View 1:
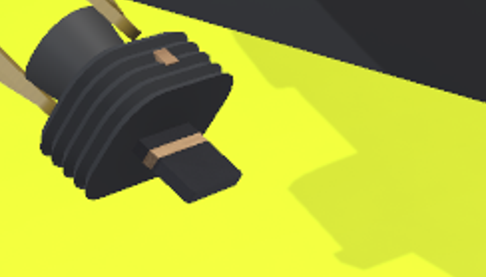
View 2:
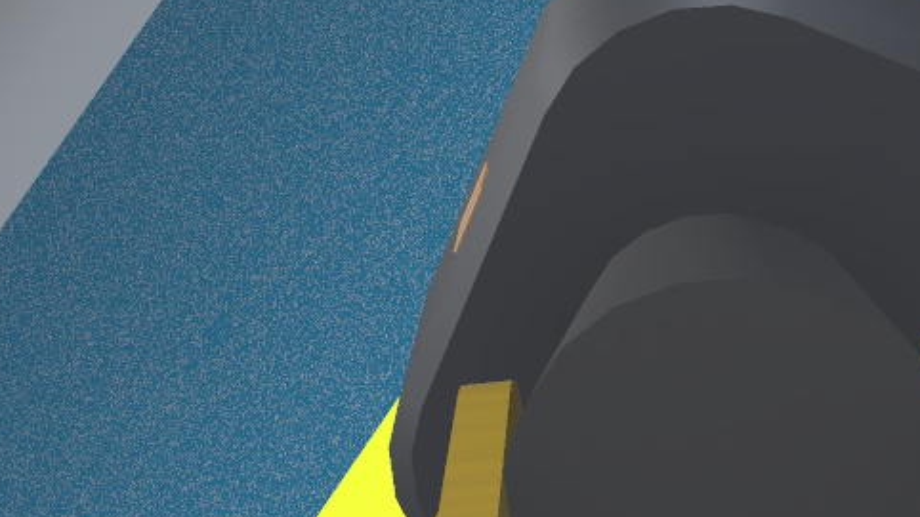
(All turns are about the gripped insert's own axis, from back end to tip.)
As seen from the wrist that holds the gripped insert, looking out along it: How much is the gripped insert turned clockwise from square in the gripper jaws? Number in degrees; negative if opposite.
+28
